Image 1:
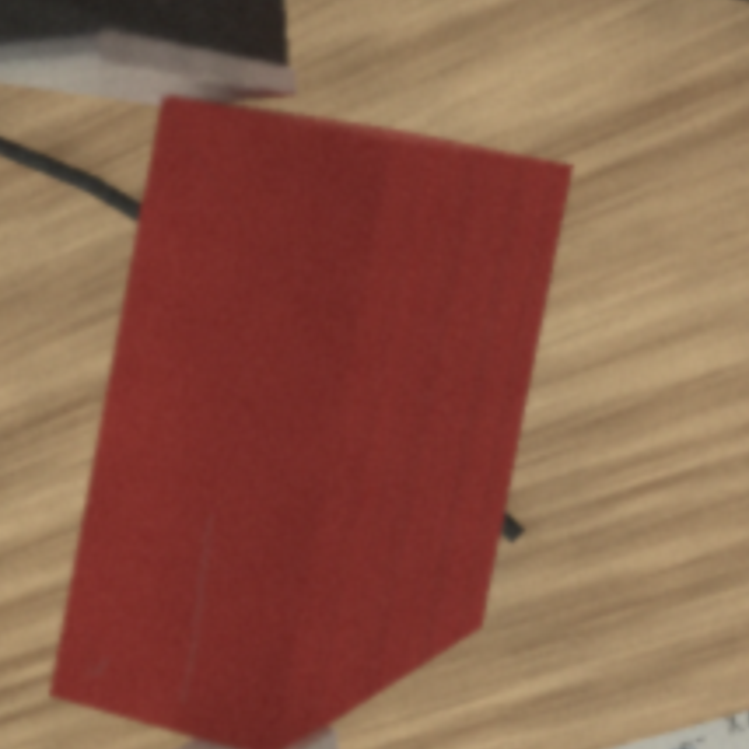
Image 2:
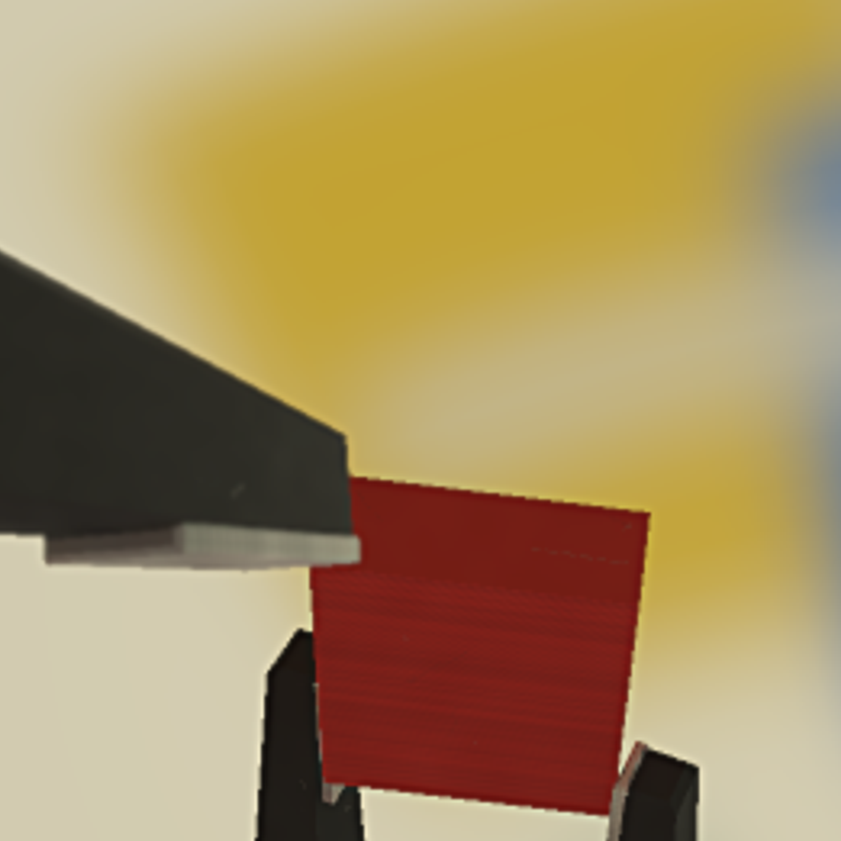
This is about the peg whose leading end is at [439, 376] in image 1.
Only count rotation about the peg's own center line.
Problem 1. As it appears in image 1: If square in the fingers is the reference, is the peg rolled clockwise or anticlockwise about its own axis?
clockwise
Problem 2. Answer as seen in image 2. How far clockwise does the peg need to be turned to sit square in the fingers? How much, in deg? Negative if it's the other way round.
15
